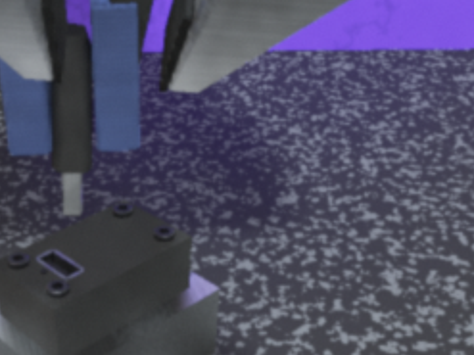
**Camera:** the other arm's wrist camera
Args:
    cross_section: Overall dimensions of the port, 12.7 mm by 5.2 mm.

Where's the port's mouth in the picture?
(59, 264)
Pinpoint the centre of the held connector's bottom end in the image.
(72, 204)
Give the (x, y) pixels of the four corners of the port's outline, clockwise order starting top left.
(38, 258), (53, 251), (81, 270), (66, 277)
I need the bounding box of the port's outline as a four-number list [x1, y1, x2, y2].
[38, 251, 81, 277]
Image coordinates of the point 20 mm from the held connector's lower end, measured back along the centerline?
(72, 130)
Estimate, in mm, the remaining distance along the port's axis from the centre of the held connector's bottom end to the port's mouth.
19.6 mm
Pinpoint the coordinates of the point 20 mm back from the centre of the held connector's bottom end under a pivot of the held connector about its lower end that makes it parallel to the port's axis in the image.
(66, 132)
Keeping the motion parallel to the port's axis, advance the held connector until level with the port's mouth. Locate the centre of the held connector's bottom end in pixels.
(77, 267)
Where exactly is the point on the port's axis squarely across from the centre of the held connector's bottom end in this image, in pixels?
(53, 201)
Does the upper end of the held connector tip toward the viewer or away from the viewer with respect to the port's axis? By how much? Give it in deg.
Away, 2.8 deg
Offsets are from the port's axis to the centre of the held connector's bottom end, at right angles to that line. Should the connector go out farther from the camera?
Yes
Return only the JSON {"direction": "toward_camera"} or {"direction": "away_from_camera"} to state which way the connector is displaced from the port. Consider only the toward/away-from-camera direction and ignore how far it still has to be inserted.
{"direction": "toward_camera"}
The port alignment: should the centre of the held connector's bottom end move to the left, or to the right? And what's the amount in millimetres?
Left, 4.7 mm
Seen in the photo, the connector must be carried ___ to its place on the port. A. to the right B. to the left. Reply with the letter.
B
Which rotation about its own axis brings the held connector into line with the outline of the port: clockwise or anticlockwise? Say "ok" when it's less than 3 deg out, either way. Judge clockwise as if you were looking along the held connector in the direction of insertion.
Anticlockwise
